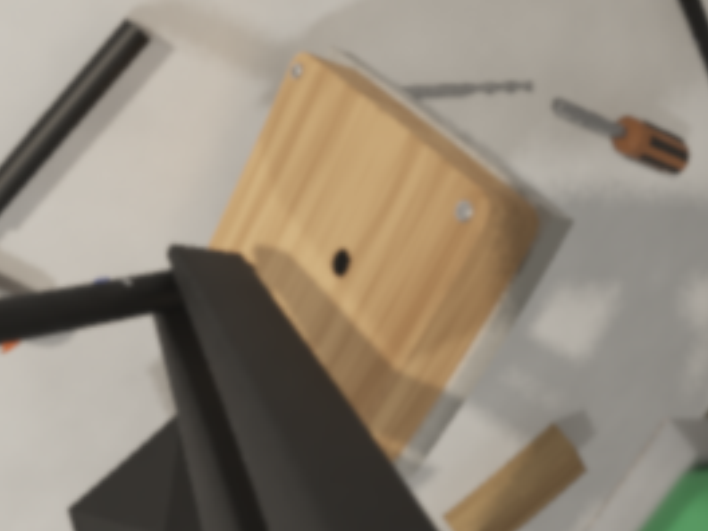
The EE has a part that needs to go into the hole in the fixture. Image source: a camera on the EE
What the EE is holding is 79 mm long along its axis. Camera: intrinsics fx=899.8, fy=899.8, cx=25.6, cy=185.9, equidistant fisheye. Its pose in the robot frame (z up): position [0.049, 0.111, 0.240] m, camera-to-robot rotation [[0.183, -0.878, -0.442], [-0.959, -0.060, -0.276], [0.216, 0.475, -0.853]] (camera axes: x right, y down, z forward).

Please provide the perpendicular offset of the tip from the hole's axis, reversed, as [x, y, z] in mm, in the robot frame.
[10.5, -1.5, 6.4]
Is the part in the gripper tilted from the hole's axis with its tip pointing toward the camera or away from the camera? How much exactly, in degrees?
14 deg away
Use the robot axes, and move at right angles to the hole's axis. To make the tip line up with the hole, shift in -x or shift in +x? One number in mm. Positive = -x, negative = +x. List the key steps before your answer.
Move down in the image ≈ -6.5 mm, along [-0.88, 0.13, 0.46]
Move away from the camera ≈ -10.5 mm, along [-0.45, 0.07, -0.89]
x: -6.5 × -0.88 + -10.5 × -0.45 = 10.4 mm
Final answer: -10.4
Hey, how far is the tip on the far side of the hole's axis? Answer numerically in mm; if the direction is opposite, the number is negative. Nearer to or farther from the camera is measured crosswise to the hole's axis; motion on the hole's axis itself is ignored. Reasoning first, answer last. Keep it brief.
Tip at (246, 274), hole at (340, 262)
Gap along the axis ≈ 19.0 mm
Pushed straight in, it lands at (309, 284)
Its miss has a component of 27.4 px away from the camera
Scale that way ≈ 2.61 px/mm
Offset = 27.4 / 2.61 = 10.5 mm
Final answer: 10.5
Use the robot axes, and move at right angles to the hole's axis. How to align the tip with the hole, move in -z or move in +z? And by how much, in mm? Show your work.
Move down in the image ≈ -6.5 mm, along [-0.88, 0.13, 0.46]
Move away from the camera ≈ -10.5 mm, along [-0.45, 0.07, -0.89]
z: -6.5 × 0.46 + -10.5 × -0.89 = 6.4 mm
Final answer: 6.4 mm +z
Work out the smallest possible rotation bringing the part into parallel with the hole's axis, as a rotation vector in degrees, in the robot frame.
[-19, 3, -6]
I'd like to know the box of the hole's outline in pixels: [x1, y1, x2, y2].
[331, 248, 350, 277]
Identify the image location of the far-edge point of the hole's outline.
(331, 261)
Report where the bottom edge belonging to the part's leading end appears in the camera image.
(246, 288)
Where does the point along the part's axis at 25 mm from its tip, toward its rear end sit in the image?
(168, 290)
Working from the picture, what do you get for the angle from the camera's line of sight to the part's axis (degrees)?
44
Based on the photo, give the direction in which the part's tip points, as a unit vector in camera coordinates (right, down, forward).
[0.83, -0.07, 0.55]
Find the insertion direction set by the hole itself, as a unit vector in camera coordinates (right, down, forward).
[0.92, 0.18, 0.34]
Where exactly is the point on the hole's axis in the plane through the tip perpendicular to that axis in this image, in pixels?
(277, 250)
